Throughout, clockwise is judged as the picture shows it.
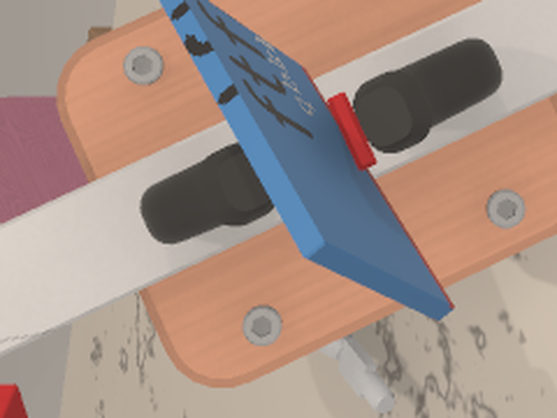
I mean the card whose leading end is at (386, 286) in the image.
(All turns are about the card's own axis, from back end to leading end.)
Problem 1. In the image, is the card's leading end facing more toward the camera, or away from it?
toward
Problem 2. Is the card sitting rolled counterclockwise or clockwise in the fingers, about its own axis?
counterclockwise
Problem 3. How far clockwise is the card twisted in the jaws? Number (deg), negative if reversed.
-17
